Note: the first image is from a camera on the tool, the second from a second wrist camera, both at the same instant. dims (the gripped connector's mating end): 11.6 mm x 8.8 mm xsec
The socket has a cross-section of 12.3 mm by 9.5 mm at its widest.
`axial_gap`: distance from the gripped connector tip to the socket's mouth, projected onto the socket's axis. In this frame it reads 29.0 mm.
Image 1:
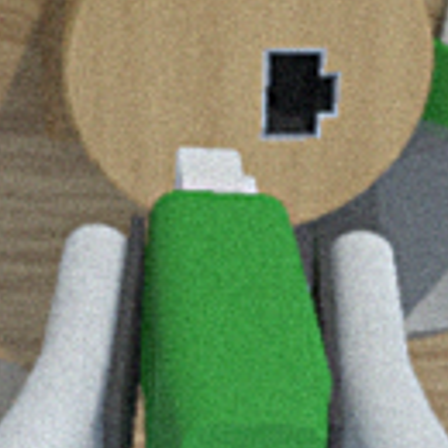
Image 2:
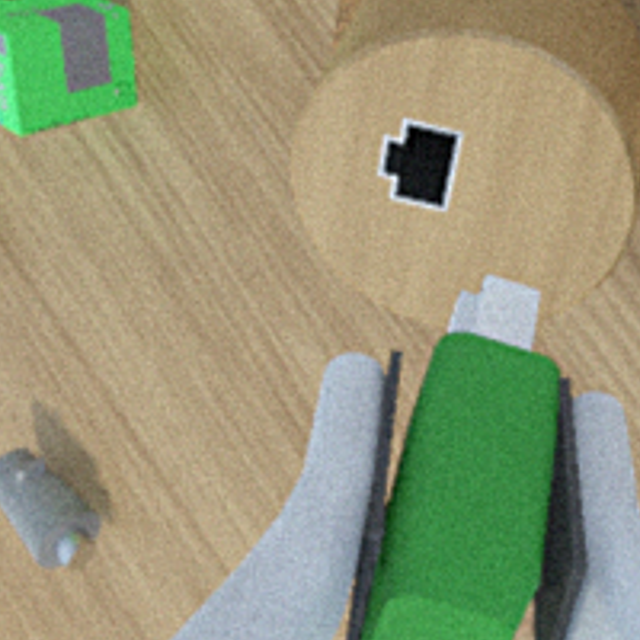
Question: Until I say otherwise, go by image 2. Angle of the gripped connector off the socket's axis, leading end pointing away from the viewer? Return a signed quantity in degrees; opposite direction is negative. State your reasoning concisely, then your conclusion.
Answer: If it were straight, the gripped connector would be seen about 38° from end-on
It's seen about 37° from end-on
Its tail end leans 38 - 37 = 1° toward the viewer, so its leading end points away from the viewer
=> 1
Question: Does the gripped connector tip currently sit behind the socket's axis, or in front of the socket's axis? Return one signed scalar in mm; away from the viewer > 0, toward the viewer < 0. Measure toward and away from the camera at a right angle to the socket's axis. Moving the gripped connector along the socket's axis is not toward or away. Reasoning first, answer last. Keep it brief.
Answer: Image 2: leading end at [499, 318], socket at [425, 166]
Image 1: leading end at [202, 193], socket at [292, 94]
Let g be the gap along the axis, d the offset away from image 2's camera, and s the offset to the right in image 2
s ≈ 14.2 mm
In image 2 it looks 14.5 mm out along the axis: 0.53 g + 0.84 d - 0.07 s = 14.5
In image 1 it looks 7.4 mm out along the axis: 0.42 g - 0.85 d - 0.33 s = 7.4
Solving: g = 29.0 mm, d = 0.1 mm
=> 0.1
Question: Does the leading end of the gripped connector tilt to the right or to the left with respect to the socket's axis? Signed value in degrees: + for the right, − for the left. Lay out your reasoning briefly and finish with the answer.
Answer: Leading end at [499, 318]
30 mm back along its center line: [465, 497]
If it were straight, that would be at [464, 500]
The difference has a component of 0.1 px to the left
At about 9.98 px/mm, that's 0.1 / 9.98 = 0.0 mm
Its tail end leans asin(0.0 / 30) = 0° that way
=> 0
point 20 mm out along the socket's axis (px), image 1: [314, 160]
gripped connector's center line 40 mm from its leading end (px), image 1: [235, 420]
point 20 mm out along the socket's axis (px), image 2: [398, 246]
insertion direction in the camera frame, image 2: [0.11, -0.57, 0.82]
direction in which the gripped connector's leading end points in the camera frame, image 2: [0.11, -0.55, 0.83]
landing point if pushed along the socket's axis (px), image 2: [524, 192]
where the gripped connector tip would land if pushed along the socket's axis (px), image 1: [187, 92]
